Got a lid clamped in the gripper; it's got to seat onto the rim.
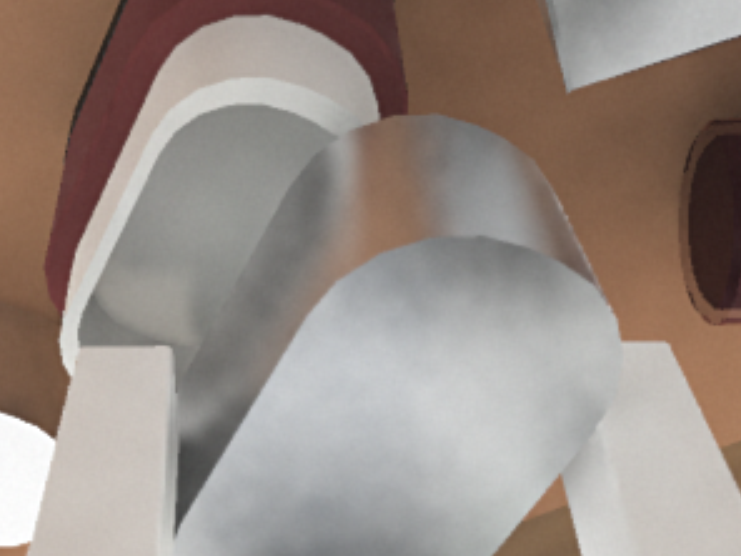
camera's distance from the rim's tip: 13.8 cm
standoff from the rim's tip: 5.1 mm

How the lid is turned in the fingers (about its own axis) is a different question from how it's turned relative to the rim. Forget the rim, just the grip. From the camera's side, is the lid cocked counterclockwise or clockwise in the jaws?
clockwise

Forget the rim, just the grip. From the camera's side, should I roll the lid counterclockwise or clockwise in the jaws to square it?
counterclockwise

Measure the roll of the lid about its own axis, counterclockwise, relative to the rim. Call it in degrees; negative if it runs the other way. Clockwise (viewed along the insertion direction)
-1.0

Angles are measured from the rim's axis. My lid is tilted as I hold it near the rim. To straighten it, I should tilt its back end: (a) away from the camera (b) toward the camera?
a

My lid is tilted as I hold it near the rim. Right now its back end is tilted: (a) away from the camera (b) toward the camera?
b
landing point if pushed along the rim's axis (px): (353, 307)

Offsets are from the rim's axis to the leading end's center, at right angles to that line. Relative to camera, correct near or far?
Near

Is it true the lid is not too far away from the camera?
No
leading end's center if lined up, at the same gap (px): (212, 303)
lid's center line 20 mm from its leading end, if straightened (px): (366, 471)
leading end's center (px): (356, 337)

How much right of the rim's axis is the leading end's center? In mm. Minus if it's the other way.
15.2

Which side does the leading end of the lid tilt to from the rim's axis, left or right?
left

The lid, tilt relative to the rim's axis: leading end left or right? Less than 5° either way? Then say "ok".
ok
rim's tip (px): (213, 273)
